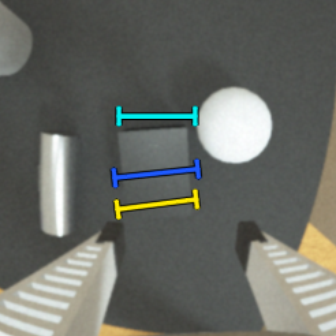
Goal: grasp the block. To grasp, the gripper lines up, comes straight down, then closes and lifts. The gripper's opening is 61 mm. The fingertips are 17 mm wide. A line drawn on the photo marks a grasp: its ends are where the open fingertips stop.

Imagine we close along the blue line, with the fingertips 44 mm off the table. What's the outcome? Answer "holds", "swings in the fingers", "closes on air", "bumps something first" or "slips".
closes on air
